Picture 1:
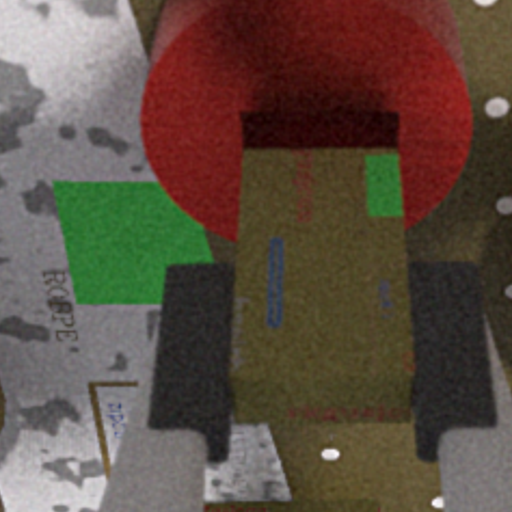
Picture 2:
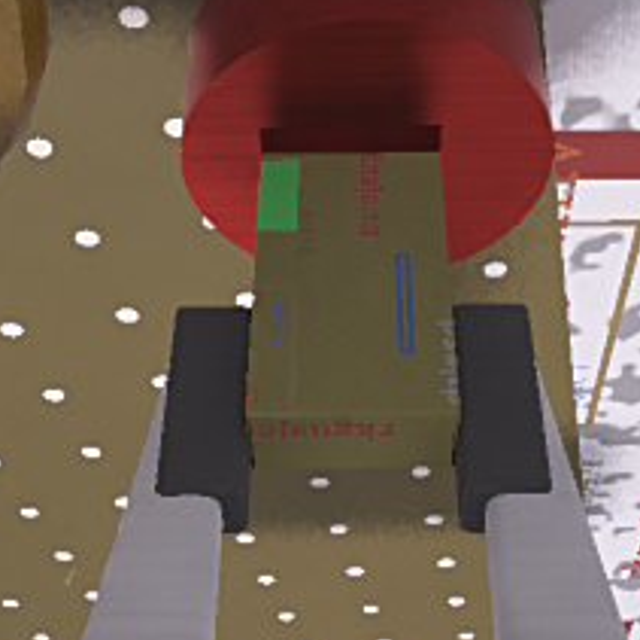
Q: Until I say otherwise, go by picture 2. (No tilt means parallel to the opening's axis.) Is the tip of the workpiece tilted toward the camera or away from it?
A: away

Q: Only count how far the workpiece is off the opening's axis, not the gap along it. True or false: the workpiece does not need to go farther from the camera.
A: False

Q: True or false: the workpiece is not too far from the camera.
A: True
